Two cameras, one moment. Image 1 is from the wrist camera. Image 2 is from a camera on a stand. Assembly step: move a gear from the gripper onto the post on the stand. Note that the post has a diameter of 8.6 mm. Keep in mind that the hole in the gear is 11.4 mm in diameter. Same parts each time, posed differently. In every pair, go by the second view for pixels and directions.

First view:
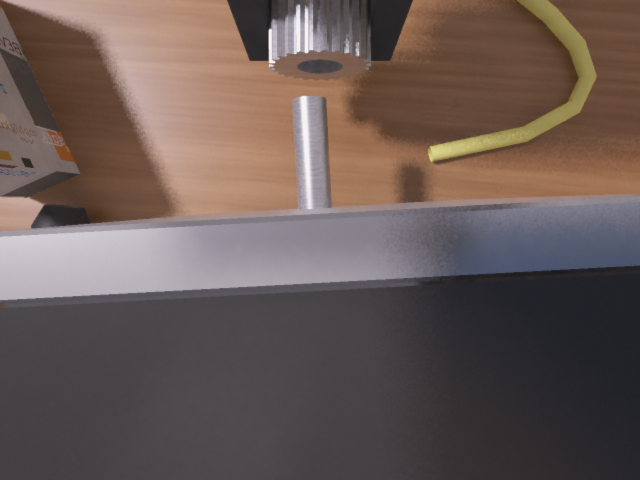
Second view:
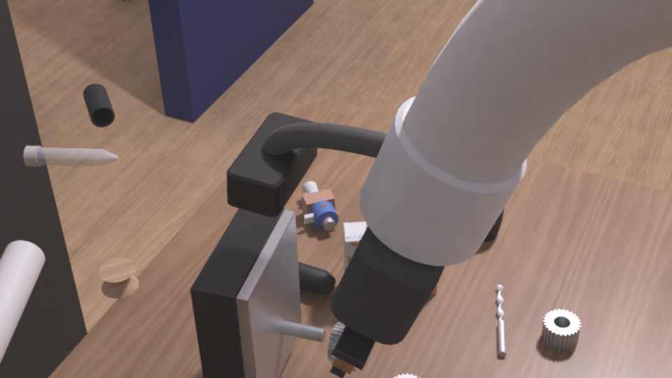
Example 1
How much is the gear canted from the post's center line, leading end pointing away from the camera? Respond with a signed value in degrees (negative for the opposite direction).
2

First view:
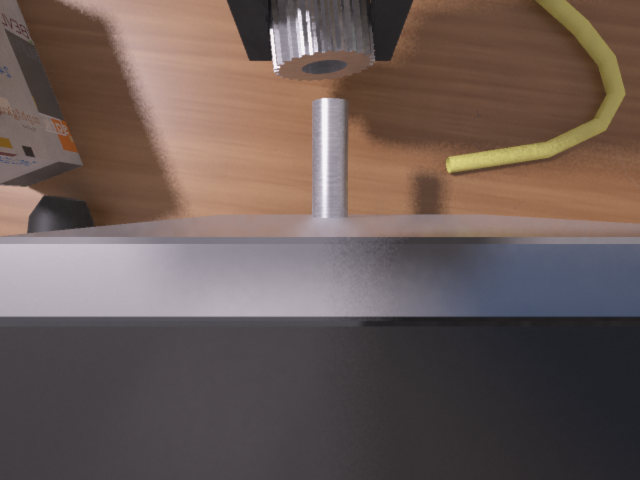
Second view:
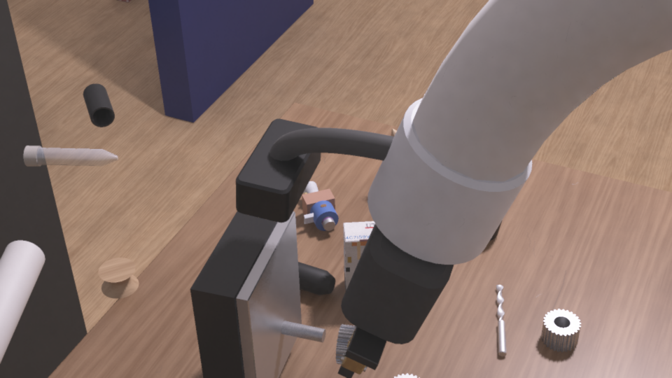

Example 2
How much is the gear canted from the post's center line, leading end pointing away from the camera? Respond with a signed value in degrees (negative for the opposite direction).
-3

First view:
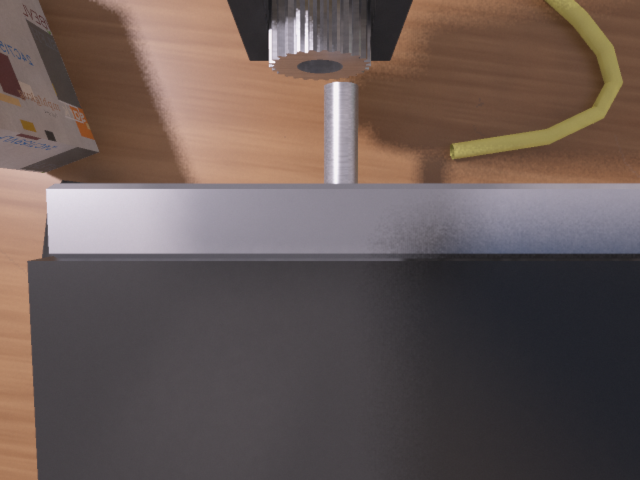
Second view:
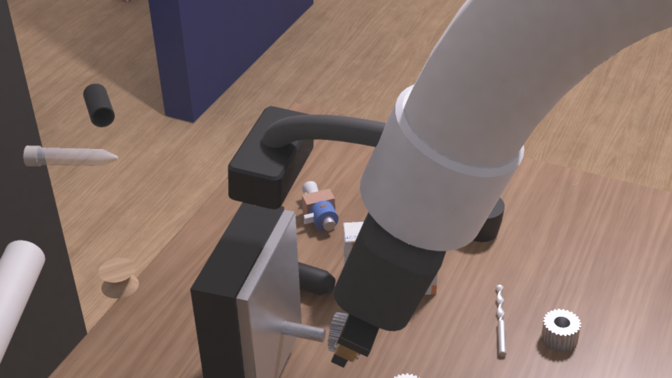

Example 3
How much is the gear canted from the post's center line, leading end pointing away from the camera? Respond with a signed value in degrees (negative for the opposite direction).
0
